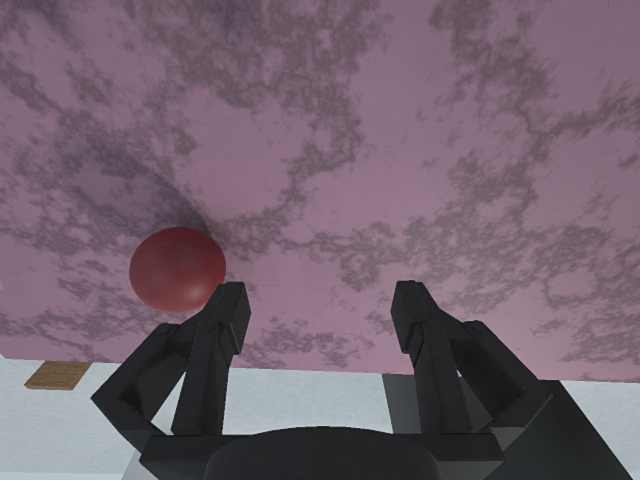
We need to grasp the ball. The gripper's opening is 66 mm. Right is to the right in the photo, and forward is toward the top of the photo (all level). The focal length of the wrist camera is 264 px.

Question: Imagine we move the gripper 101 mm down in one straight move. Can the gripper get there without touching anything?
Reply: No.
